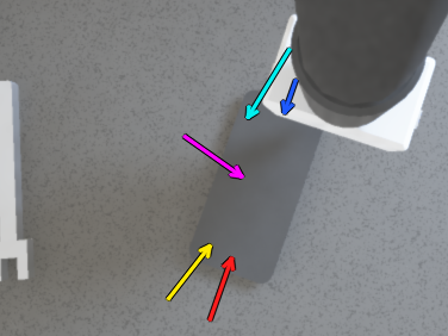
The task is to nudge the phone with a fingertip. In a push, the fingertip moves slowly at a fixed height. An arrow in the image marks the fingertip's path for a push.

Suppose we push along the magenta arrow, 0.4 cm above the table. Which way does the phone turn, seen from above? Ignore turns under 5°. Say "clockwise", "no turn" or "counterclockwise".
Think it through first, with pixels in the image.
The push goes from [184, 136] to [241, 176].
In the image, it goes mostly right.
The center of mass is at [258, 185].
The push's line passes through the center of mass.
Pushing right, through the center of mass, slides it with almost no turn.
Answer: no turn
